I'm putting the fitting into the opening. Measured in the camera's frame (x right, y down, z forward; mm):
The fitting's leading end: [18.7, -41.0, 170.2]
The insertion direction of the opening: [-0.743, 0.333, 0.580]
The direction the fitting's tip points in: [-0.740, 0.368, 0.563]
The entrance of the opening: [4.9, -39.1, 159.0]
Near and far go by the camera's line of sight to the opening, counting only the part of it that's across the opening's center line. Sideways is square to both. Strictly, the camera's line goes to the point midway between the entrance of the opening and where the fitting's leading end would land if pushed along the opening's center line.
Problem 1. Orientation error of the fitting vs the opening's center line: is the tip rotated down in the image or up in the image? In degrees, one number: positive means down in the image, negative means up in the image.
+1.6
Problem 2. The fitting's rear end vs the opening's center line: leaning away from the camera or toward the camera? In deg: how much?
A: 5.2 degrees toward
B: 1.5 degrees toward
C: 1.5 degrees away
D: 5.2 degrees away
C
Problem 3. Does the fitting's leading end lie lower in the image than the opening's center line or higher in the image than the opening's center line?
lower
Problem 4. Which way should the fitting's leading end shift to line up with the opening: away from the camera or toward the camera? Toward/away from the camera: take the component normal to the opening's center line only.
toward
